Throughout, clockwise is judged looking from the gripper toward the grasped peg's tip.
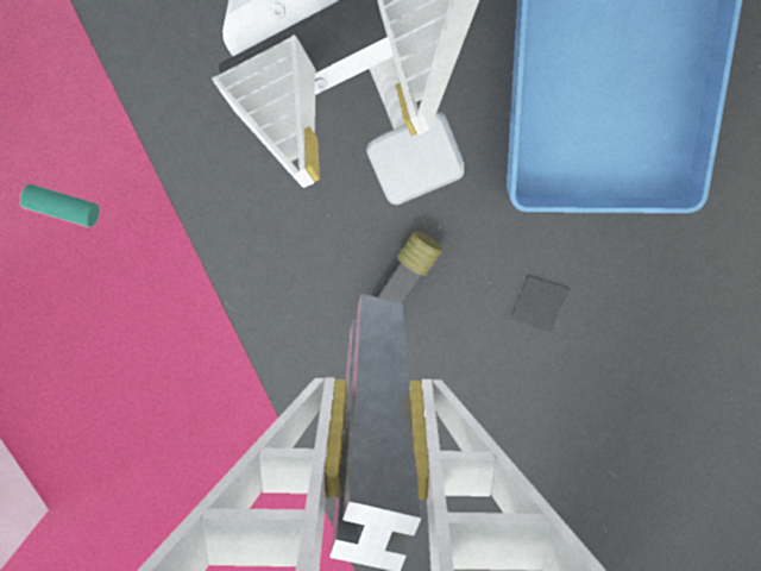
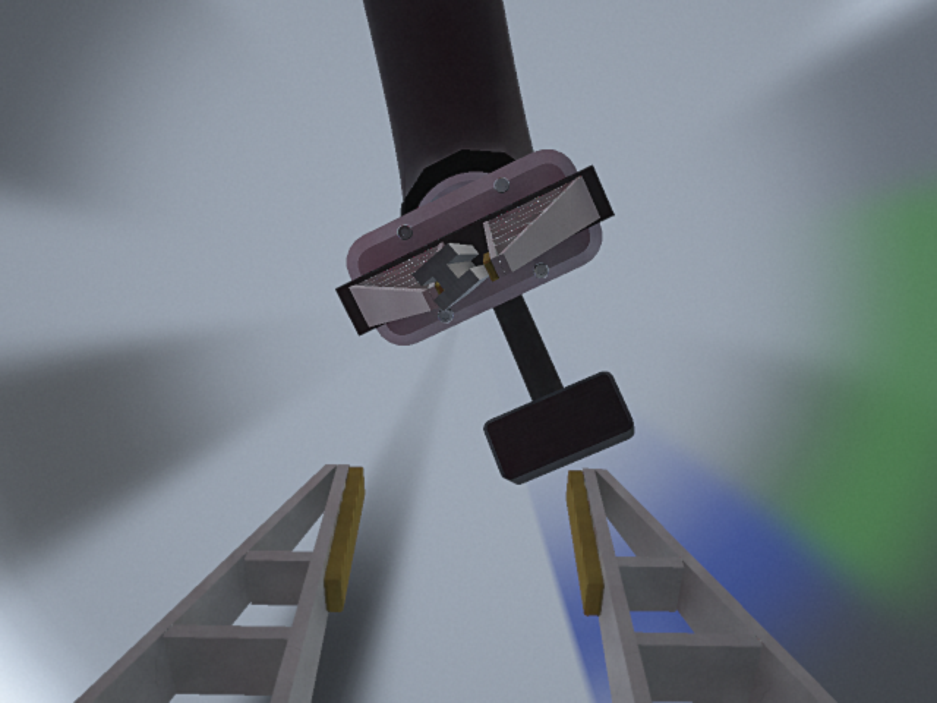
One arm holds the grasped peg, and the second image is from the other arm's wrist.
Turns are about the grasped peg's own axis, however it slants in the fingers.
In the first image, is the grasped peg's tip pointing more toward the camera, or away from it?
away
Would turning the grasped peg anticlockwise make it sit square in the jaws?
yes
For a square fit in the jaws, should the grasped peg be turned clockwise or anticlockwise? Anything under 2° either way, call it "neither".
anticlockwise
